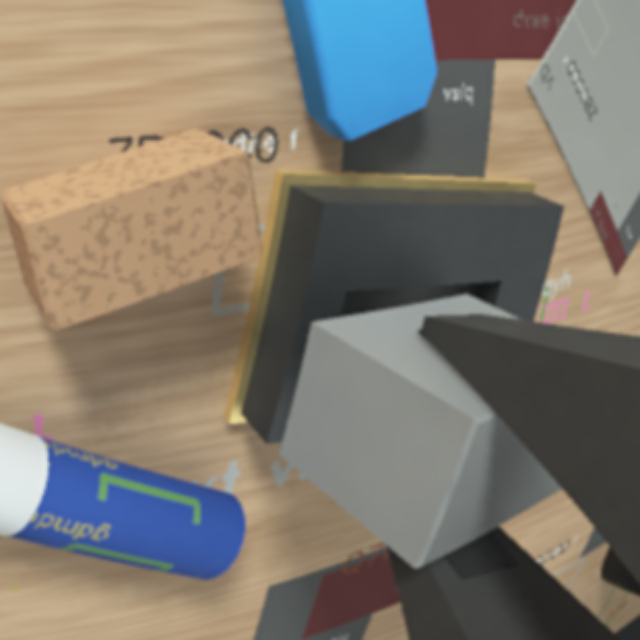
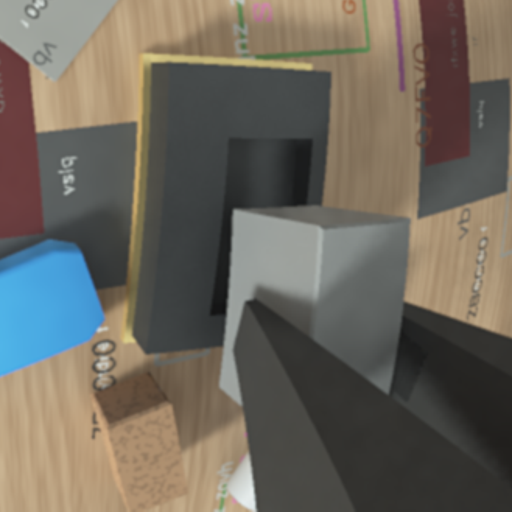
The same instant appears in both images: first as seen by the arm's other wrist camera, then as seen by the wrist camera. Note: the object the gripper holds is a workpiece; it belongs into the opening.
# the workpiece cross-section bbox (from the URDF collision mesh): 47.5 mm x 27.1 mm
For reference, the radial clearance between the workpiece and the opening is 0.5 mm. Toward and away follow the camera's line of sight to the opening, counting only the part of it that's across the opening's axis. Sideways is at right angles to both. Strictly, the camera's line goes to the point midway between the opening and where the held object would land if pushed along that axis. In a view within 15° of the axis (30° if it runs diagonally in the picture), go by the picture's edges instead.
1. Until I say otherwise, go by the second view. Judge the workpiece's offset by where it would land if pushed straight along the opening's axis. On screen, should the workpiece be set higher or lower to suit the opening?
higher

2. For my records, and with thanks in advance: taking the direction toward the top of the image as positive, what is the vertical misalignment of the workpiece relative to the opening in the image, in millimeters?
-14.9 mm

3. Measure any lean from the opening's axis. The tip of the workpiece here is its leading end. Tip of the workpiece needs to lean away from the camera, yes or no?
No

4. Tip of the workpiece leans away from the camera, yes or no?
Yes

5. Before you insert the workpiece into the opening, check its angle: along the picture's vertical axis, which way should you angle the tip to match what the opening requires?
Up

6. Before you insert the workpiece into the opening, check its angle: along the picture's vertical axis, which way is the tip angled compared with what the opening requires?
Down
